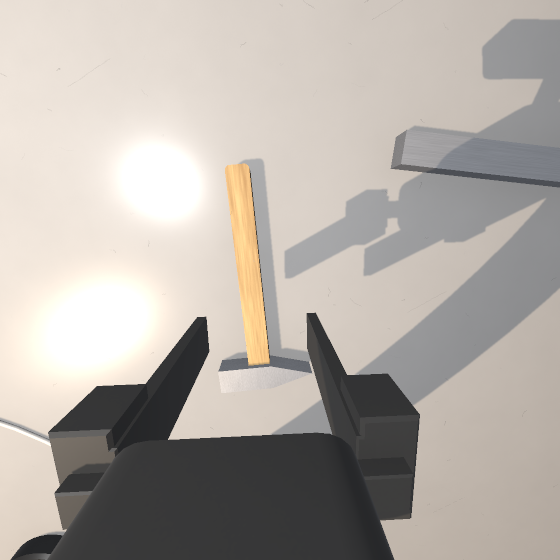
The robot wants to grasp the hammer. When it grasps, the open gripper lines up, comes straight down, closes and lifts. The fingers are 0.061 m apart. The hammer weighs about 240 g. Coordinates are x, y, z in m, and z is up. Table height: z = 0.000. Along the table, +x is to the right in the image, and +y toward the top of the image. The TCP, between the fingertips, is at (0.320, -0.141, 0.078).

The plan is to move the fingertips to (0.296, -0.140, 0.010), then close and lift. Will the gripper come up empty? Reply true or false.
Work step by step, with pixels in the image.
Open fingertips: (197, 302) and (269, 299)
Their height above the table: 0.010 m
Way in: clear.
The fingers overlap it by 0.006 m from their tips.
Width at the pads: 0.025 m
Once gripped, the pads press on it head-on.
Weight: about 240 g
Center of mass: (256, 361), 0.057 m horizontally from the middle of where it's gripped
The pads can hold that.
Answer: false

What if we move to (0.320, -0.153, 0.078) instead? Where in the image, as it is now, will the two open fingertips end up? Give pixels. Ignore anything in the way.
(209, 351) and (306, 347)

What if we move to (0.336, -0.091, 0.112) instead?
(222, 260) and (352, 256)
